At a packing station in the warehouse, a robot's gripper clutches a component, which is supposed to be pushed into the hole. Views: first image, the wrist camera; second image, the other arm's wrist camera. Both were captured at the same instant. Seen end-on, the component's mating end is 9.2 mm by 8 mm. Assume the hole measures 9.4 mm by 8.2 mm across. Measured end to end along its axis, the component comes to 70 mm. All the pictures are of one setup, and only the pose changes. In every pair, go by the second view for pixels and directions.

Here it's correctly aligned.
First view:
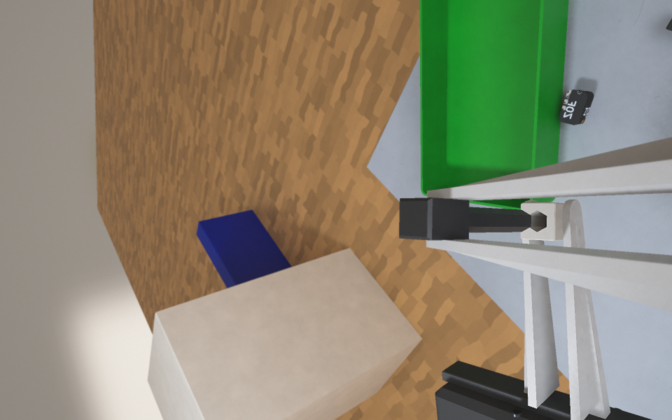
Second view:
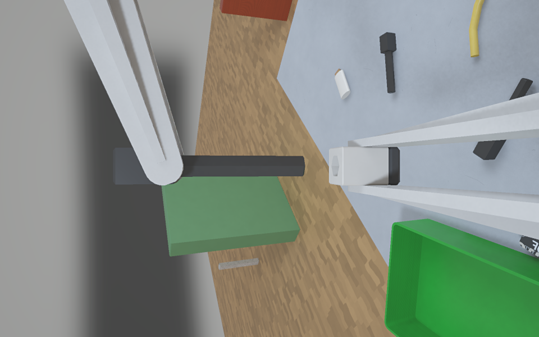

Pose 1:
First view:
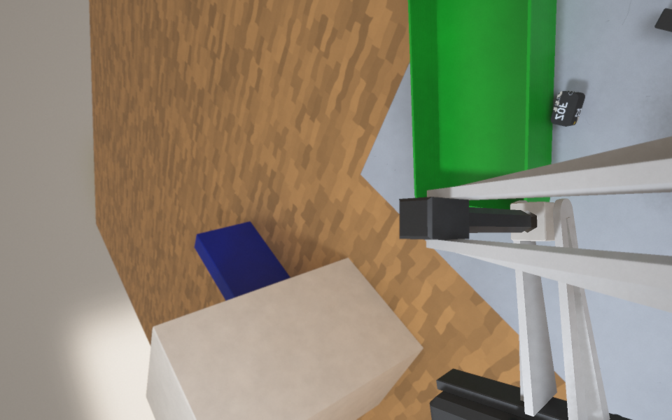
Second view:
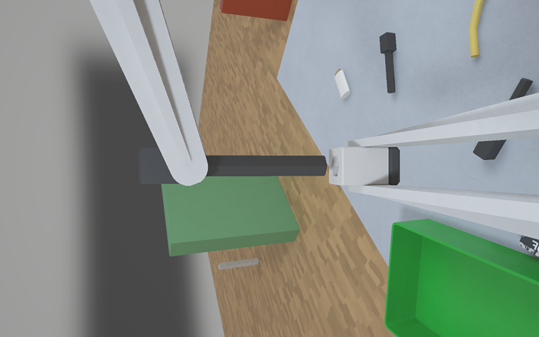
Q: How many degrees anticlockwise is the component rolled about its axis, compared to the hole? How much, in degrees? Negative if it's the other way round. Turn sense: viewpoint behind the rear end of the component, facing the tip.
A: 0
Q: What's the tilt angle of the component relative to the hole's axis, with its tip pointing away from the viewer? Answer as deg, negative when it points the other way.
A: 0
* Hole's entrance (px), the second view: x=335, y=166
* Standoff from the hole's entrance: 4.6 mm
